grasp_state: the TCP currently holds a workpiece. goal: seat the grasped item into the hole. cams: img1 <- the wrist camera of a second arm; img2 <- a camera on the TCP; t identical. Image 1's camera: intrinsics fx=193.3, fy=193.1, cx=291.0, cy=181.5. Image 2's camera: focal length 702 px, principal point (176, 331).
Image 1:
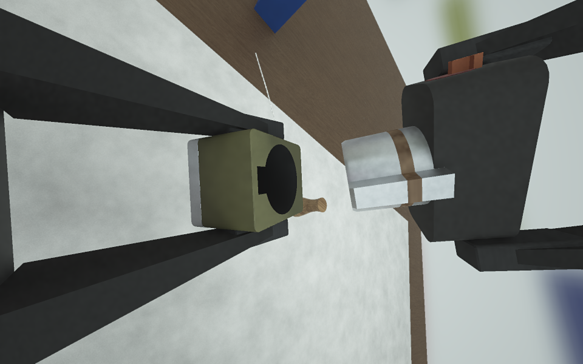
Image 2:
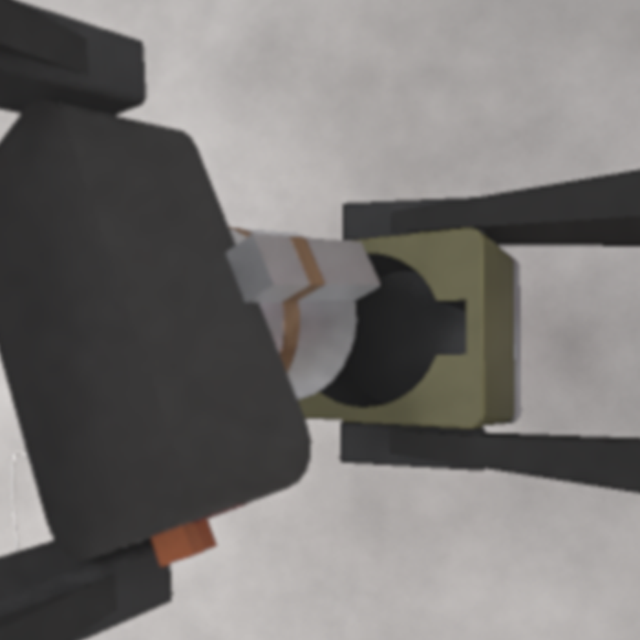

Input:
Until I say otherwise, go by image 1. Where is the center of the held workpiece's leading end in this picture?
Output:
(347, 176)
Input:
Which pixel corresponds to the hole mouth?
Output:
(283, 179)
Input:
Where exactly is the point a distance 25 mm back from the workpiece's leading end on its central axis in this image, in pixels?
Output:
(413, 165)
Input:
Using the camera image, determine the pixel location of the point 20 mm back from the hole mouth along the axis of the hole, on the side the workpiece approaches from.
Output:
(324, 177)
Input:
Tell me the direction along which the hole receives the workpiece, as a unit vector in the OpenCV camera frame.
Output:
[-0.91, 0.03, 0.42]
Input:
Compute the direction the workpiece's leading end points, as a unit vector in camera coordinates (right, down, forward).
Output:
[-0.95, 0.16, 0.28]
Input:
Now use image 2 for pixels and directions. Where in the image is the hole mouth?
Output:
(361, 329)
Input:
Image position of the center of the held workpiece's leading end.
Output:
(286, 316)
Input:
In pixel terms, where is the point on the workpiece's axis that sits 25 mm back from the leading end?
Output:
(190, 321)
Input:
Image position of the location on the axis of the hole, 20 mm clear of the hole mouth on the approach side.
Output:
(320, 320)
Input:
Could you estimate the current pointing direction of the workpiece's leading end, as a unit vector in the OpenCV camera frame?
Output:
[0.71, -0.05, 0.70]
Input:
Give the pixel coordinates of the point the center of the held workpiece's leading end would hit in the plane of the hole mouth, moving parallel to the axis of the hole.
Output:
(351, 329)
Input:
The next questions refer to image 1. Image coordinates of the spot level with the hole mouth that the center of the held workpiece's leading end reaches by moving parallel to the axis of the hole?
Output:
(285, 179)
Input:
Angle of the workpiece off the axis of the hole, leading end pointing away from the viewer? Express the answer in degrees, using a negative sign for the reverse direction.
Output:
-8
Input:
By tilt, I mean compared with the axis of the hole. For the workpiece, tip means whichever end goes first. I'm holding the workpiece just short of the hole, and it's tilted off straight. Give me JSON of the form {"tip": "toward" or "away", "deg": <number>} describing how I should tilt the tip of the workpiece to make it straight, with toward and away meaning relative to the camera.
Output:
{"tip": "away", "deg": 8}
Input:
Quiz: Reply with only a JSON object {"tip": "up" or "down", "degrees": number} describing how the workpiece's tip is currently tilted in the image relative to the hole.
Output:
{"tip": "down", "degrees": 7}
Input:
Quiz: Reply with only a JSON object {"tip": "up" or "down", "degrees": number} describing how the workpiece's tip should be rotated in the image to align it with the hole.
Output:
{"tip": "up", "degrees": 7}
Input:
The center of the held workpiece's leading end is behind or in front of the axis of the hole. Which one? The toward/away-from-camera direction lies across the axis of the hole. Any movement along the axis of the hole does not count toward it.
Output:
Behind
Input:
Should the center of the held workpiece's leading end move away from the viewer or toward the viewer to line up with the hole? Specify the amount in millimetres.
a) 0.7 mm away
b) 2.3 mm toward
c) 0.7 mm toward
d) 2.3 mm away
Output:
b
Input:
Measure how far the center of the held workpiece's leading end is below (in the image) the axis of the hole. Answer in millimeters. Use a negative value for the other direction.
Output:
0.1
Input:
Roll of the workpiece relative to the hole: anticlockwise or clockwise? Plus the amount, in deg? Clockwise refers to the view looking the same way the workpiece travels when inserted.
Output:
23° anticlockwise
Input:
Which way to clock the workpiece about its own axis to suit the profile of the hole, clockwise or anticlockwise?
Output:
Clockwise
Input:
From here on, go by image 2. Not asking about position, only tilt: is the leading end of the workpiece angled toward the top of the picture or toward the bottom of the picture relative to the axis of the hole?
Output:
Up
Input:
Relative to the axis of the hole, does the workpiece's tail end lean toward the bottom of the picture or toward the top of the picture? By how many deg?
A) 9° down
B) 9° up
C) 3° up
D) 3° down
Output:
A
